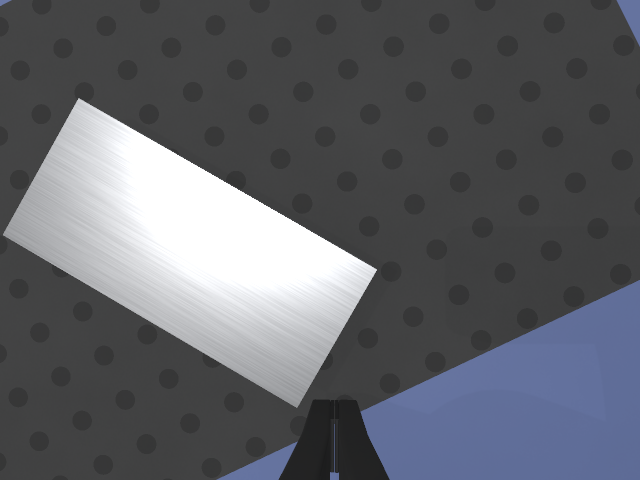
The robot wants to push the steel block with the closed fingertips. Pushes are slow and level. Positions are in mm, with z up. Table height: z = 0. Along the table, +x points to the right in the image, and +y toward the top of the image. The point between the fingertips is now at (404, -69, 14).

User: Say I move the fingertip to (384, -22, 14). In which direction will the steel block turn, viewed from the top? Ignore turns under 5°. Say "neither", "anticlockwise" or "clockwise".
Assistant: anticlockwise
